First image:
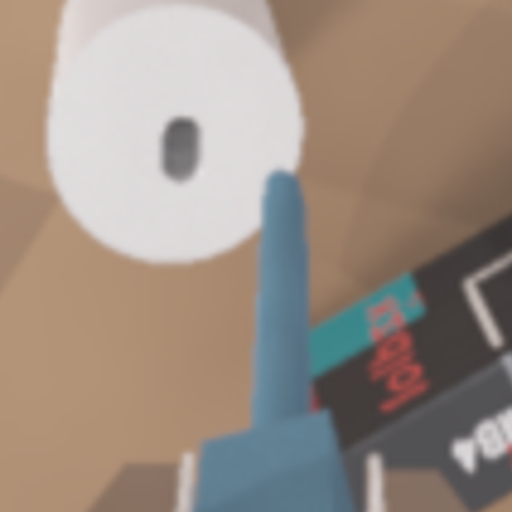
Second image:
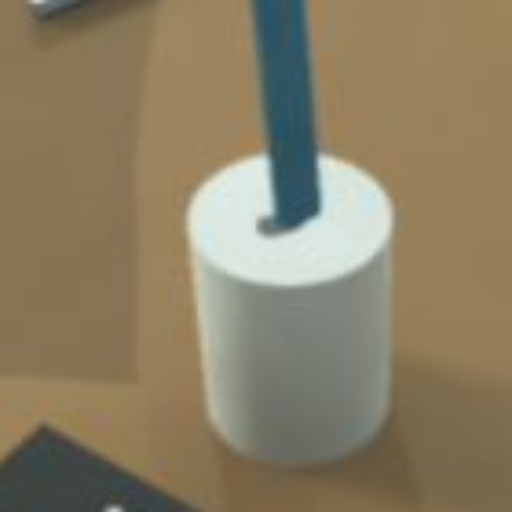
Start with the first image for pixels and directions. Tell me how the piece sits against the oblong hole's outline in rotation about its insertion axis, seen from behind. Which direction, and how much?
Counterclockwise, 16 degrees

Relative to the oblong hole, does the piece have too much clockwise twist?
No.

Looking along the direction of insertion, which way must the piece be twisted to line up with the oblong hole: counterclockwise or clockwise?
clockwise

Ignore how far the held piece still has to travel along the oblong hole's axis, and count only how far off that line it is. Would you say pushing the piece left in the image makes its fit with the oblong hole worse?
No

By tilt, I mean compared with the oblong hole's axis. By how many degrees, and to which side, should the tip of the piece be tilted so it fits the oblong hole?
6° to the left

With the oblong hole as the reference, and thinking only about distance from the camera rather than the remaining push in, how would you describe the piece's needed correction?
Closer to the camera

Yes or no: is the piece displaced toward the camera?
No
